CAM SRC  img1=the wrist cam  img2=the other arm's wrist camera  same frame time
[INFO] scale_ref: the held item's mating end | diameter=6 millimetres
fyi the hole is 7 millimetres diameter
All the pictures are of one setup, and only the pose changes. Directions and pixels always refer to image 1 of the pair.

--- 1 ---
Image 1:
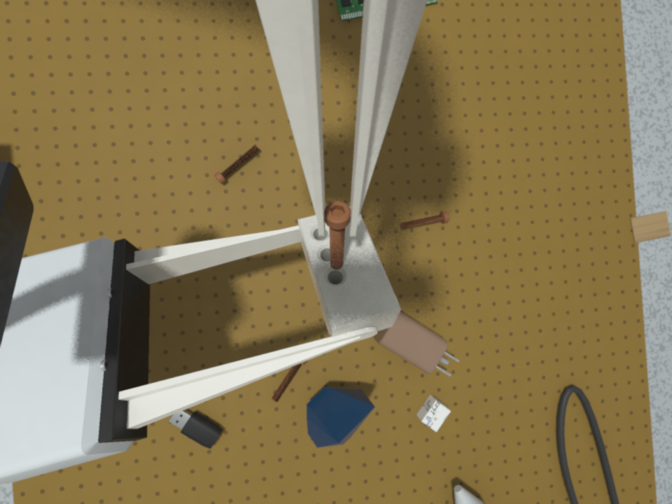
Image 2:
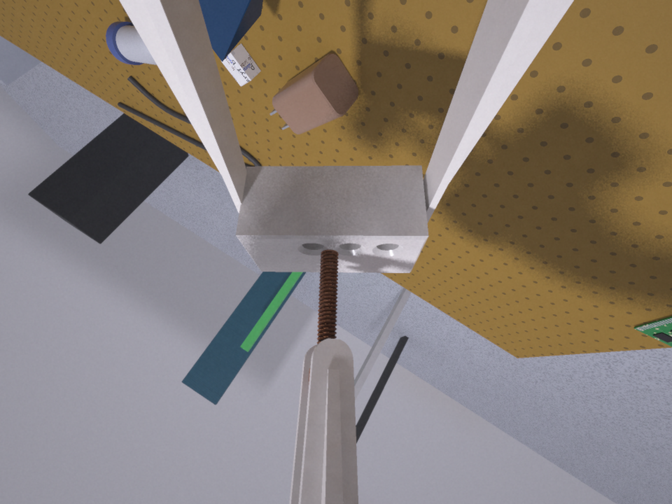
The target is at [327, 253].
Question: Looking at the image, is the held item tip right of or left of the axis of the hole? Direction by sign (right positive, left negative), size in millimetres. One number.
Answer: 4.1
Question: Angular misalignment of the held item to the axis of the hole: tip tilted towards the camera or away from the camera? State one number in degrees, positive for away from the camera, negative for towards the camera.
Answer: 0
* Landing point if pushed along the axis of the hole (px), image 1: [336, 264]

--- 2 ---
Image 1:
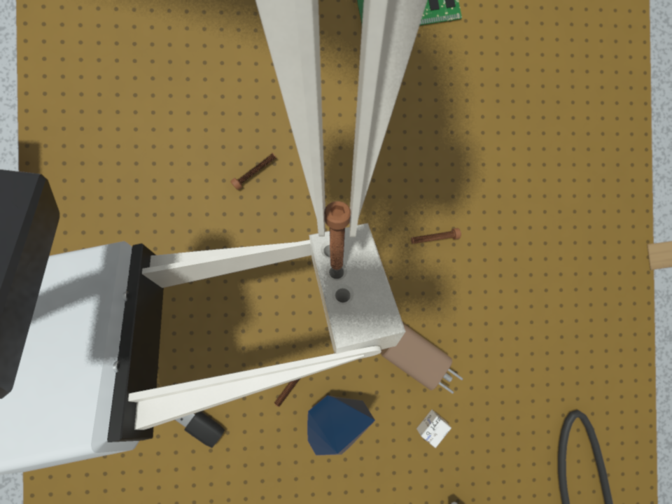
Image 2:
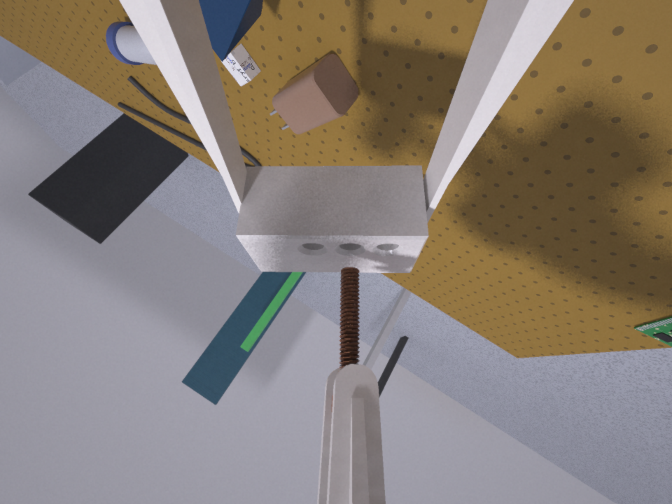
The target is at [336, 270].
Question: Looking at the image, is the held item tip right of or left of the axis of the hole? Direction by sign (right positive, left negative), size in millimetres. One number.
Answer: 0.0
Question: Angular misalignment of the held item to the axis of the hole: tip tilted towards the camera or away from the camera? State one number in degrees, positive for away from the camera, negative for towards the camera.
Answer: 0
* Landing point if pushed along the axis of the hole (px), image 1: [336, 270]

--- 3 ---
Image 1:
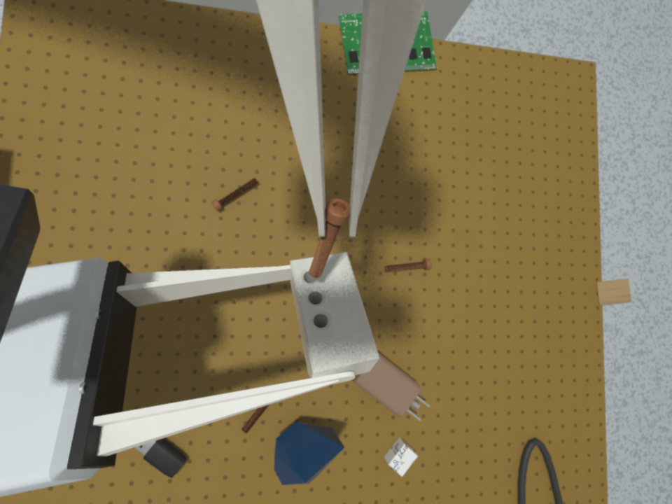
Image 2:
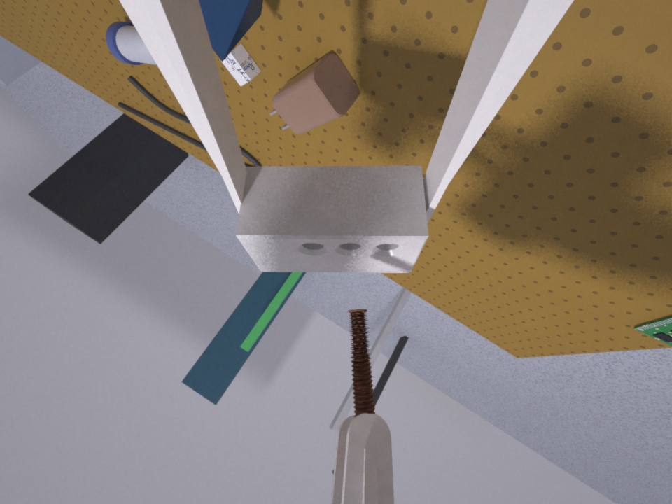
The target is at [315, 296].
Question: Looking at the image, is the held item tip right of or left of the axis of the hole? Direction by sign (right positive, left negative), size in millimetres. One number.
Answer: -1.4
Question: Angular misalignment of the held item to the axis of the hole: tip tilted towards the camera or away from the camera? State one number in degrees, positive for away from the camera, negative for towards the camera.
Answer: -7
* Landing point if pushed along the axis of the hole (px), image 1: [313, 292]

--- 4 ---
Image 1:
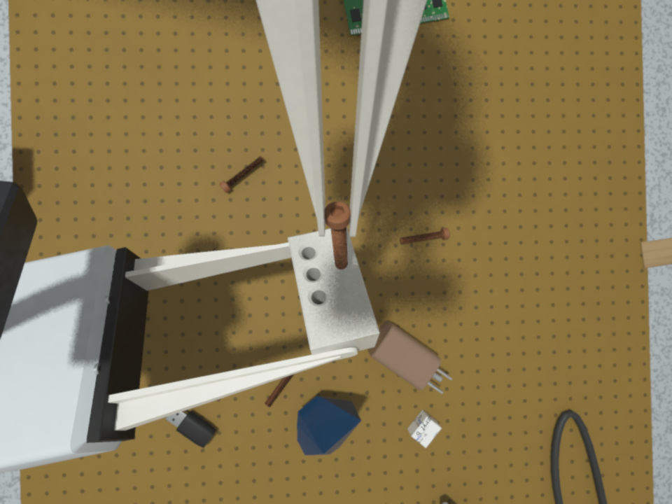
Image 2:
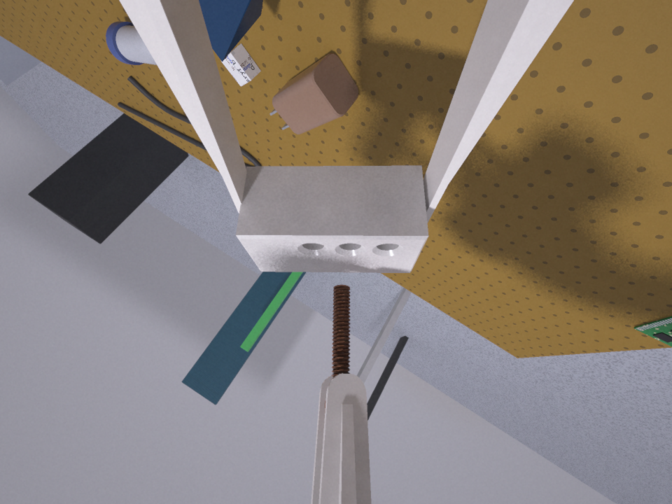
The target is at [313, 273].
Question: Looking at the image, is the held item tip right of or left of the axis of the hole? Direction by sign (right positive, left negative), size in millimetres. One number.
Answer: 13.3
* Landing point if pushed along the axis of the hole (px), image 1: [341, 272]

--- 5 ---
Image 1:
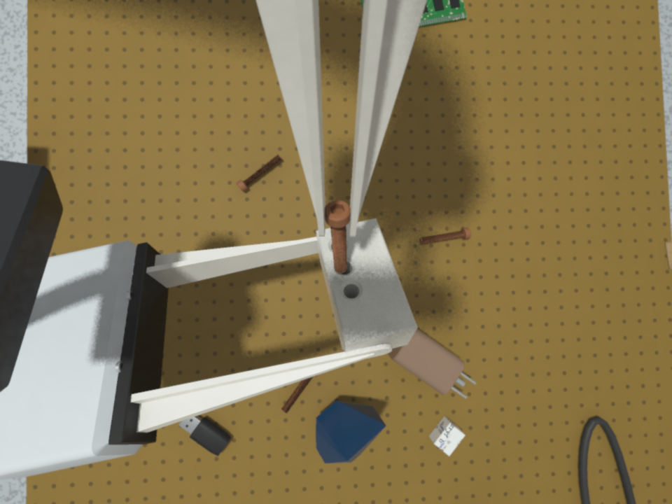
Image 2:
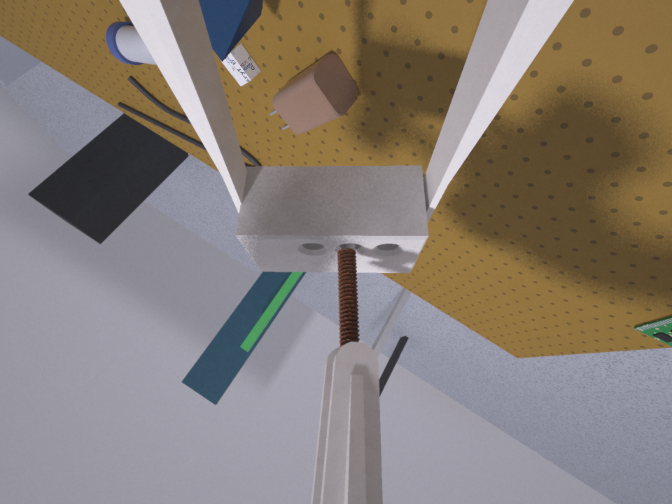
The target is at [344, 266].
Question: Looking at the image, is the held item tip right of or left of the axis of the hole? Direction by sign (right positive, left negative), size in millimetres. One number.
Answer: -1.8
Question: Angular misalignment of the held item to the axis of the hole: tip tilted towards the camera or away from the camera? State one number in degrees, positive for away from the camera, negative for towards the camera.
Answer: -2
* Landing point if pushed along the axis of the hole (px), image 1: [340, 269]
